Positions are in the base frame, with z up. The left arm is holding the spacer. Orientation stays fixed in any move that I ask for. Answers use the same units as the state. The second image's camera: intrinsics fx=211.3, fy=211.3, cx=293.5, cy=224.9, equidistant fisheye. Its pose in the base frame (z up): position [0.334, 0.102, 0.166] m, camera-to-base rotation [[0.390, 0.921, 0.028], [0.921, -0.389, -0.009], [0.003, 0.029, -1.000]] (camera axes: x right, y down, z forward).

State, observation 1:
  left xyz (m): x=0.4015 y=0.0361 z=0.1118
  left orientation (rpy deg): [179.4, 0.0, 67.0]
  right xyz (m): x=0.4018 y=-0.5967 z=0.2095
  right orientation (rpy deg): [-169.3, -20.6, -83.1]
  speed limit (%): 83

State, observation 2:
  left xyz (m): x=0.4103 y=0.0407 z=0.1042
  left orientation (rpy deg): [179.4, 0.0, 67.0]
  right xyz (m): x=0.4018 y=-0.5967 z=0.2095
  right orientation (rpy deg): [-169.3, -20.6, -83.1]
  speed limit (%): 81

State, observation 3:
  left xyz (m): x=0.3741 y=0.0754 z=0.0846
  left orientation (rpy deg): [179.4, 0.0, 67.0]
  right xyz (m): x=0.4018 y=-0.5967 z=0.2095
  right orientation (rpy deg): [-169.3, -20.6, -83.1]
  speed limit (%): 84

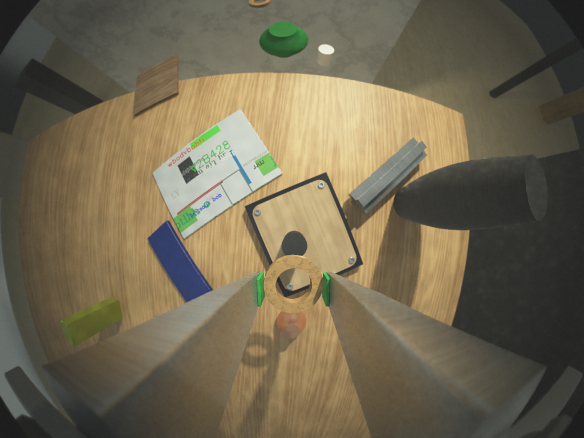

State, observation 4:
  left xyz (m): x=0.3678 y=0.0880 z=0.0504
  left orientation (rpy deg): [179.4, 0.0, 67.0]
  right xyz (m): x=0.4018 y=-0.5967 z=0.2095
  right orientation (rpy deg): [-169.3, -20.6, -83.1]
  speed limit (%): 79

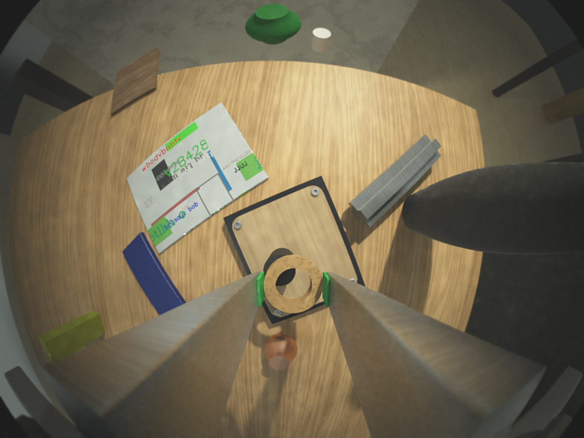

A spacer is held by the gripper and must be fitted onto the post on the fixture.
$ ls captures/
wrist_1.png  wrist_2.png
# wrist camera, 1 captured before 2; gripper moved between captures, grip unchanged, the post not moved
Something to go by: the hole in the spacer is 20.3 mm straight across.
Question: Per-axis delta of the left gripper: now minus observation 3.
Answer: x=-0.0063 y=0.0126 z=-0.0342
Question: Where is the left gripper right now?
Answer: x=0.3678 y=0.0880 z=0.0504
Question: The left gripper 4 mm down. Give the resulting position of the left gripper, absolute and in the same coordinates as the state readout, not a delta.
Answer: x=0.3678 y=0.0880 z=0.0464
